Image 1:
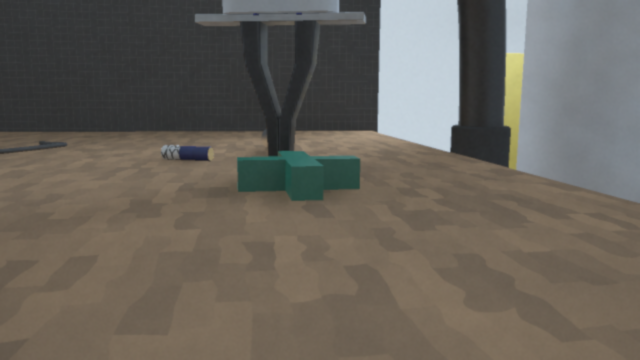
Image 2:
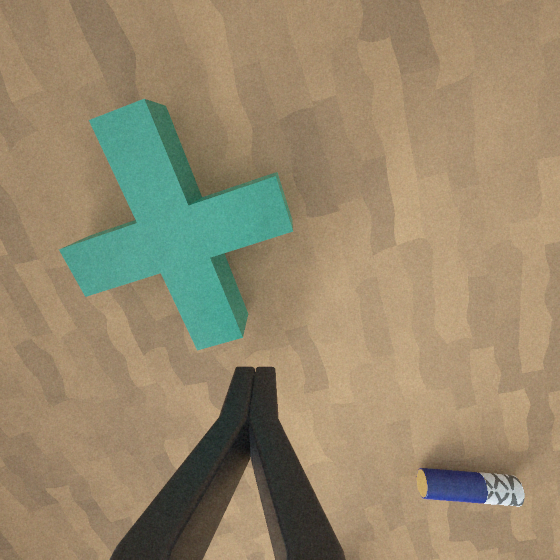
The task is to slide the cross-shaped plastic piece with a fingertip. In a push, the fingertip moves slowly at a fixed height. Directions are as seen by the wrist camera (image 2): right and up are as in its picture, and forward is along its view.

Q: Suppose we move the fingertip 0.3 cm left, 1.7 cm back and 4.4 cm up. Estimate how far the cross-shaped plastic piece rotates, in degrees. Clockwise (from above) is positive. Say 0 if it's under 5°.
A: -14

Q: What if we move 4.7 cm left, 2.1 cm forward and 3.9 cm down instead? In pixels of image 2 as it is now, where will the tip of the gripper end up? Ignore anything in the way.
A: (165, 451)
